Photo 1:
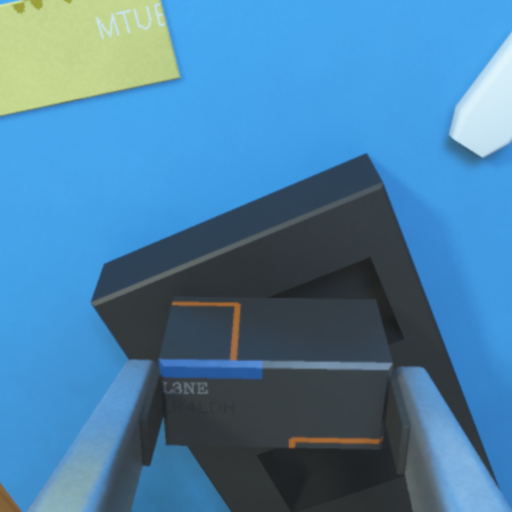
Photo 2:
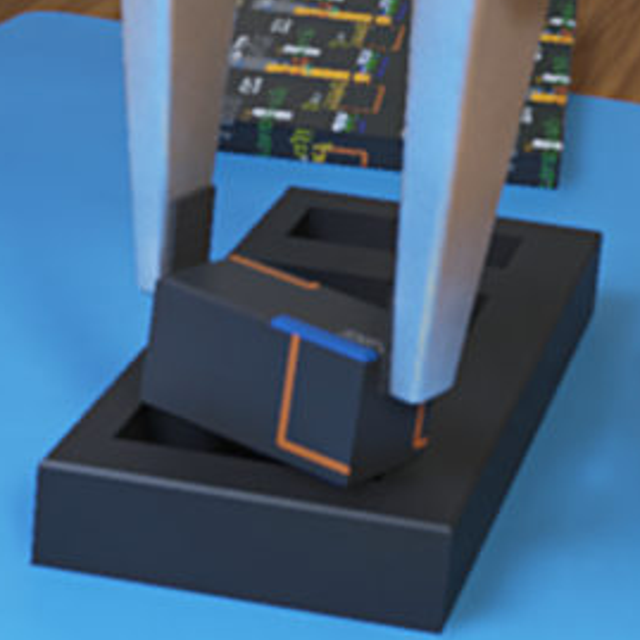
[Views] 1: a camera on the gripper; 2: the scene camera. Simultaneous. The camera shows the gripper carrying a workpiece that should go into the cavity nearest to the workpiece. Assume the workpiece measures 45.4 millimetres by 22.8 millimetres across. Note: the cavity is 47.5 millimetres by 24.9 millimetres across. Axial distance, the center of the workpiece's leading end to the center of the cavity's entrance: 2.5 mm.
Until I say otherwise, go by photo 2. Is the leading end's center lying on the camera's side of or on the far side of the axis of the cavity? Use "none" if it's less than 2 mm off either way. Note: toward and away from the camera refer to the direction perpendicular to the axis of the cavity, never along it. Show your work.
Photo 2: leading end at (280, 432), cavity at (261, 436)
Photo 1: leading end at (273, 336), cavity at (293, 335)
Let g be the gap along the axis, d the offset away from photo 2's camera, and s the offset to the right in photo 2
s ≈ 3.2 mm
In photo 2 it looks 0.9 mm out along the axis: 0.94 g + 0.35 d = 0.9
In photo 1 it looks -0.4 mm out along the axis: 0.59 g + 0.72 d + 0.37 s = -0.4
Solving: g = 2.6 mm, d = -4.3 mm
So: camera's side
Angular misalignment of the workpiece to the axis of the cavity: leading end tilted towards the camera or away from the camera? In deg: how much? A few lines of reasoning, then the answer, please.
If it were straight, the workpiece would be seen about 70° from end-on
It's seen about 68° from end-on
Its rear end leans 70 - 68 = 2° towards the camera, so its leading end points away from the camera
So: away, 2°
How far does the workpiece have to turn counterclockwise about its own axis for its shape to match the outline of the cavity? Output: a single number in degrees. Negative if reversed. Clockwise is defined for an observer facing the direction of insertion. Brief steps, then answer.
Across its leading end, its midline runs from (183, 393) to (380, 474)
Matched to the cavity, that would run from (160, 407) to (401, 458)
So it's rolled about 24° clockwise
So: 24
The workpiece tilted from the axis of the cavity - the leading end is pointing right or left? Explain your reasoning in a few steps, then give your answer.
Leading end at (280, 432)
20 mm back along its center line: (295, 325)
If it were straight, that would be at (289, 324)
The difference has a component of 5.9 px right
At about 5.82 px/mm, that's 5.9 / 5.82 = 1.0 mm
Its rear end leans asin(1.0 / 20) = 3° that way, so its leading end points left
So: left
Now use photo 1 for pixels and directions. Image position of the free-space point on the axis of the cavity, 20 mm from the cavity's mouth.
(302, 391)
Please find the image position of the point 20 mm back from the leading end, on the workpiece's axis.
(274, 394)
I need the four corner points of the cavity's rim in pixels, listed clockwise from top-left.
(181, 331), (370, 256), (404, 339), (225, 405)
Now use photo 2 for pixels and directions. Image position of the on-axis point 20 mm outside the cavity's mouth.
(271, 328)
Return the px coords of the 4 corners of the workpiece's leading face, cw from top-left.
(146, 405), (220, 380), (415, 460), (344, 488)
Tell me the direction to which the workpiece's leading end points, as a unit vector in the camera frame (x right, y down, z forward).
[-0.14, 0.94, 0.30]
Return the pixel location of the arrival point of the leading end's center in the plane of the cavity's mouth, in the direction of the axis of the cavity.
(278, 446)
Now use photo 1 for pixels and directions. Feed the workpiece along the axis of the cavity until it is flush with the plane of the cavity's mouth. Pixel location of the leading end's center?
(273, 330)
